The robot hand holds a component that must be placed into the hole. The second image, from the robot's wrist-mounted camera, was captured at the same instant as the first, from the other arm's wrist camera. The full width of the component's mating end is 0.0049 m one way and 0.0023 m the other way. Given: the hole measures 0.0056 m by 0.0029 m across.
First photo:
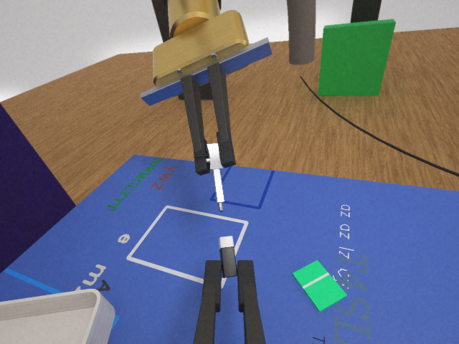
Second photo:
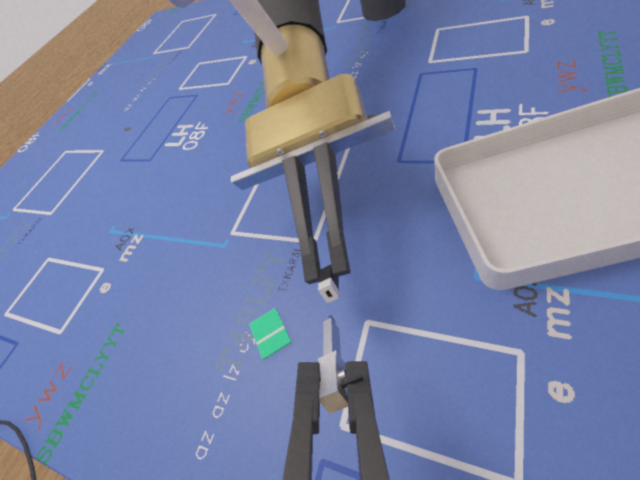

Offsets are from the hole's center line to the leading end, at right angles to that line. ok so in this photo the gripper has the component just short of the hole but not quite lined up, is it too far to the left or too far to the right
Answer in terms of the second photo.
too far to the right
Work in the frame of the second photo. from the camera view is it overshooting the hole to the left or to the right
to the right
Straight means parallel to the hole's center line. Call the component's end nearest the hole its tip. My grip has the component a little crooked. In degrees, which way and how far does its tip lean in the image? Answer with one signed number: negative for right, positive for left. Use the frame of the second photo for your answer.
2°
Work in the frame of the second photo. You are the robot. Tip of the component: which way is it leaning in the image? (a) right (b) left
b
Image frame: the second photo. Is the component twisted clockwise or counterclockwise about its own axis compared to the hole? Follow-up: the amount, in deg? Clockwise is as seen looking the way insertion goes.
Hard to tell from this view: probably between 24° clockwise and 9° counterclockwise. I'd look again from closer, or from another side.
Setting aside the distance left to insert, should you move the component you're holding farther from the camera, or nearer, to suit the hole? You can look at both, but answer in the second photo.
Nearer
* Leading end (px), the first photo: (221, 211)
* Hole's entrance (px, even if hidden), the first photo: (225, 237)
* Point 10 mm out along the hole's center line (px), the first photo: (223, 222)
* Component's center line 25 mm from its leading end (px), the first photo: (216, 178)
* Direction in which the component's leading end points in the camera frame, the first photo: [0.15, 0.90, -0.42]
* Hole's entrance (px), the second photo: (328, 294)
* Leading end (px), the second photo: (331, 318)
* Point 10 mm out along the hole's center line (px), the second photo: (328, 304)
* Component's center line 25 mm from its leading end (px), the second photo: (332, 352)
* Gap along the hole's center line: 18.7 mm
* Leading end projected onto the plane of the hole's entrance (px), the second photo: (331, 298)
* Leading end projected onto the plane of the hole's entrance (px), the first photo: (224, 238)
